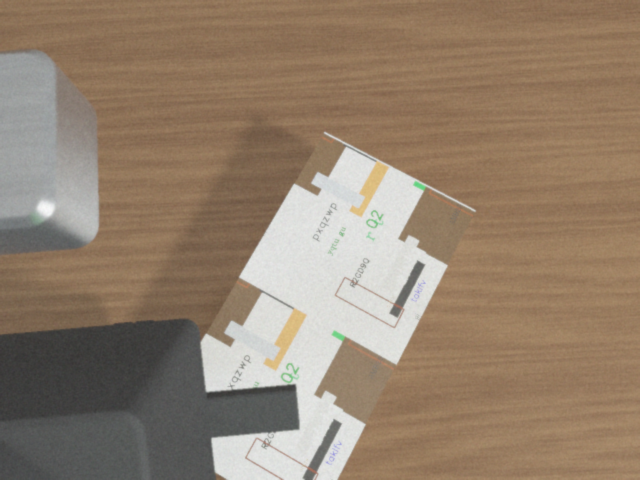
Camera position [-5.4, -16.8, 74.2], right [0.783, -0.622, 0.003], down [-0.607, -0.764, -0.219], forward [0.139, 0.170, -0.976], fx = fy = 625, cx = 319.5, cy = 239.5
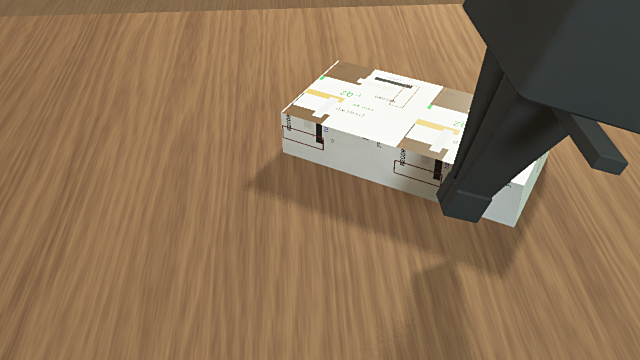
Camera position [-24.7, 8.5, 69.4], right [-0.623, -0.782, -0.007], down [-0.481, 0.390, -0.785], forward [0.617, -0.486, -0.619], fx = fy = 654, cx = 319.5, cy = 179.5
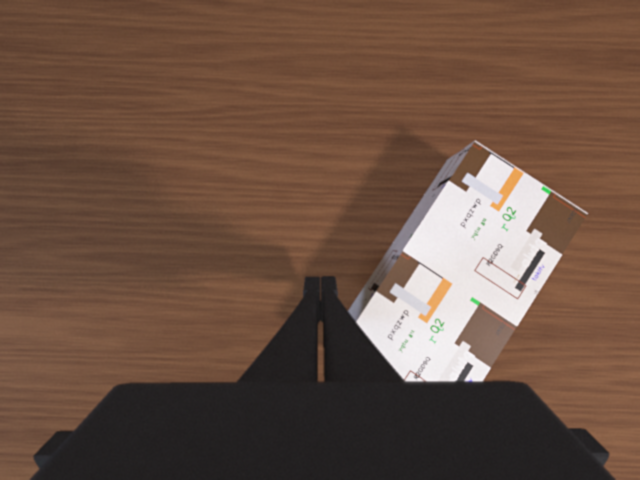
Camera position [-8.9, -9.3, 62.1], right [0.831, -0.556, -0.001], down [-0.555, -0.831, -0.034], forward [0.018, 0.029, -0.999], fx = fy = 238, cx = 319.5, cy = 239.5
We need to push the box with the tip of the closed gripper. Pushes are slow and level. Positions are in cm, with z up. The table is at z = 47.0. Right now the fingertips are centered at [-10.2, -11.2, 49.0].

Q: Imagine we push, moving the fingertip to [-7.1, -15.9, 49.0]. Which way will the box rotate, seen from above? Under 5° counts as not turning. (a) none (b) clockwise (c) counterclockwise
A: c

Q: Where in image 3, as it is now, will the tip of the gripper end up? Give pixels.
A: [415, 330]

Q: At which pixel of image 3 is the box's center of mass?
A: [447, 282]

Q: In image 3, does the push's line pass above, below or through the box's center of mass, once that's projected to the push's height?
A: Below it
